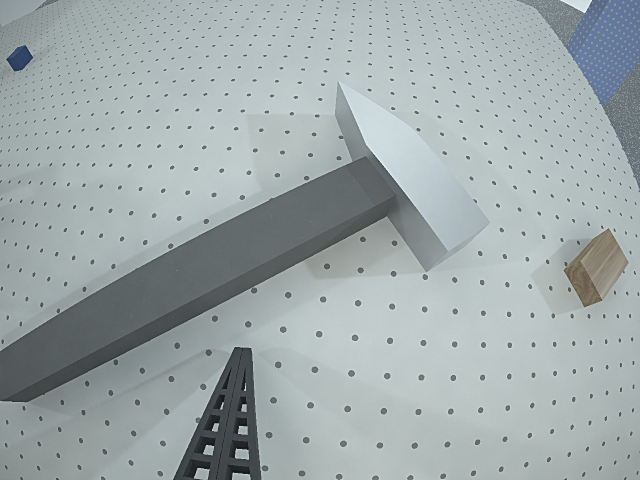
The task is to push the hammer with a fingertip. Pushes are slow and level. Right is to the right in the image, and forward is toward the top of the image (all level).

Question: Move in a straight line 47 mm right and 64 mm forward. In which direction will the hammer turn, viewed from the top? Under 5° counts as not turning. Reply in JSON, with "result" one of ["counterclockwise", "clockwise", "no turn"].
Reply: {"result": "clockwise"}

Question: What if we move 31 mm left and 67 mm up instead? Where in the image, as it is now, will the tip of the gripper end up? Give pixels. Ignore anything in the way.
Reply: (84, 316)

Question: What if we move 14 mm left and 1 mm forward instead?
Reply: (212, 347)

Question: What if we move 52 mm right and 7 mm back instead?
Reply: (365, 367)
